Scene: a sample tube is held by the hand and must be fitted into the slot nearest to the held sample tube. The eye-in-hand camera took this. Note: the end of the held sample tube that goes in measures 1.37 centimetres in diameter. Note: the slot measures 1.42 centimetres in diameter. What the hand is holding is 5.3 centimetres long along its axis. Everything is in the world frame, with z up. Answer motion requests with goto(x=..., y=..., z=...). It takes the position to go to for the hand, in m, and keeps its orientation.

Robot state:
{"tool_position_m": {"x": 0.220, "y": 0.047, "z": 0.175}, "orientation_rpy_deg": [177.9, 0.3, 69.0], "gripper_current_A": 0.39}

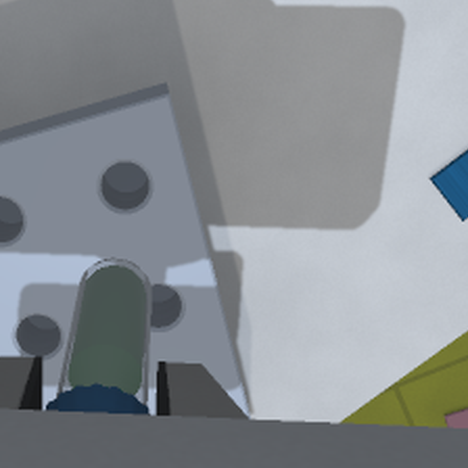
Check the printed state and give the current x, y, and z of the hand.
{"x": 0.220, "y": 0.047, "z": 0.175}

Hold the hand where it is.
goto(x=0.220, y=0.047, z=0.175)
